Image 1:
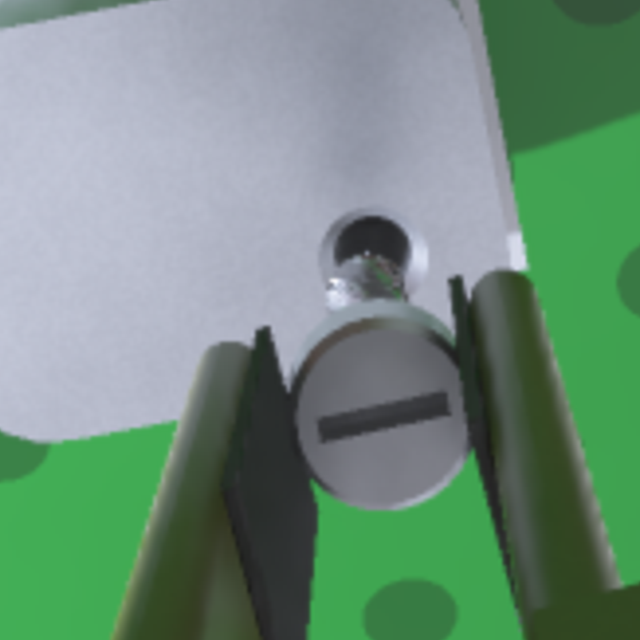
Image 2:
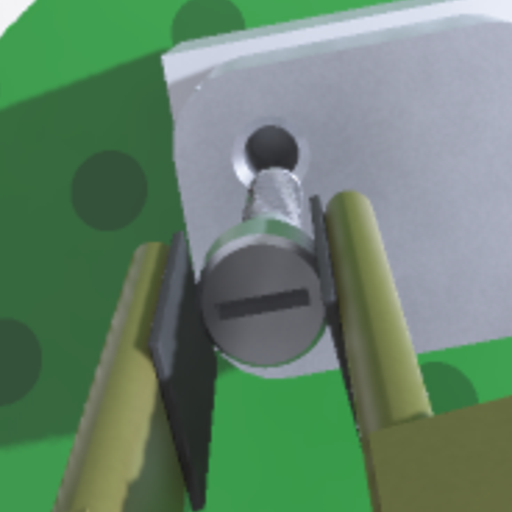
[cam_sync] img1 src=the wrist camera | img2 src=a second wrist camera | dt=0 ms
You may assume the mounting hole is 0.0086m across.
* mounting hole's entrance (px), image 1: [373, 259]
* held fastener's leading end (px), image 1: [366, 292]
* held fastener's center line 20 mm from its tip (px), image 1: [375, 354]
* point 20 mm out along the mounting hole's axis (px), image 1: [377, 339]
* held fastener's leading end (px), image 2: [275, 194]
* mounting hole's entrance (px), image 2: [271, 155]
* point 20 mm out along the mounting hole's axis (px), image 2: [268, 179]
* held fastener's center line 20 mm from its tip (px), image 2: [269, 248]
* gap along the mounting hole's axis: 15.5 mm
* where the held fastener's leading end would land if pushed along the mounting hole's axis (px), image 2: [277, 174]
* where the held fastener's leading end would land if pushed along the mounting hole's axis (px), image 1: [364, 233]

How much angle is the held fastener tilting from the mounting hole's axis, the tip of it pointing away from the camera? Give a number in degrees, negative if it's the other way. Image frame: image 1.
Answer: +8

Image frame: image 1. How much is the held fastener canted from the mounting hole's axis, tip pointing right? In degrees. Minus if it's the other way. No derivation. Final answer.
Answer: -2

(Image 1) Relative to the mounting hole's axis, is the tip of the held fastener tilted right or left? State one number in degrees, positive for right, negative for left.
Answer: -2

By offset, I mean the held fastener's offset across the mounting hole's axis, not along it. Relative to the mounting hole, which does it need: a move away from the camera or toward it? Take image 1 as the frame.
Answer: away

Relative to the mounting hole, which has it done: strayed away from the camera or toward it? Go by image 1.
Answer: toward

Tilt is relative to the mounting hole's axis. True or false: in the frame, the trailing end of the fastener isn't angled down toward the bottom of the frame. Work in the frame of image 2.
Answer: False

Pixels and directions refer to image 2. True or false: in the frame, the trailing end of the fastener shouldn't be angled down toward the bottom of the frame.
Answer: True

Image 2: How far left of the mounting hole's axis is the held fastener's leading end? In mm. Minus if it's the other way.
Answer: -0.9

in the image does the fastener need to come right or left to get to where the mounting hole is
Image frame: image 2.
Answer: left
